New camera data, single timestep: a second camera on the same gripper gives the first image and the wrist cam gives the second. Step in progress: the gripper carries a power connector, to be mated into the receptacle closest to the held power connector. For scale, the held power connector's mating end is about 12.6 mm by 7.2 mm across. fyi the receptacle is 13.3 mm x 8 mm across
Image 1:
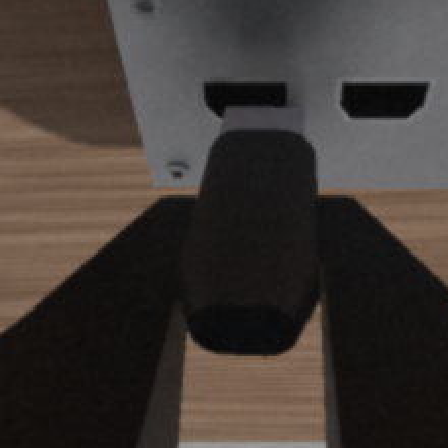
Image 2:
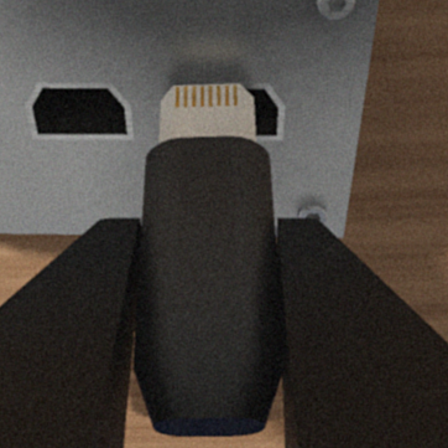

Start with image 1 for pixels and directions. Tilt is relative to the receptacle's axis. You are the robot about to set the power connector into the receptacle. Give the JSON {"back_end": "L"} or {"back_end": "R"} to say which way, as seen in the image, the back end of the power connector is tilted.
{"back_end": "L"}
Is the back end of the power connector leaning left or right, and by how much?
Left, 3°
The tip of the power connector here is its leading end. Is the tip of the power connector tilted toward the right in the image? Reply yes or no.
yes
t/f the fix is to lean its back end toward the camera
false
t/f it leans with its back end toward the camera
true
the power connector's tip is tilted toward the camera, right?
no
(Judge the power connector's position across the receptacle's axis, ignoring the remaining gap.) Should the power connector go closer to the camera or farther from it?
Closer
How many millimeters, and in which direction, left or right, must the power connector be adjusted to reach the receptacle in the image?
3.4 mm, left
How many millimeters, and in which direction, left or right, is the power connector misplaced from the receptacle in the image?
3.4 mm, right
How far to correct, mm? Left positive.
3.4 mm
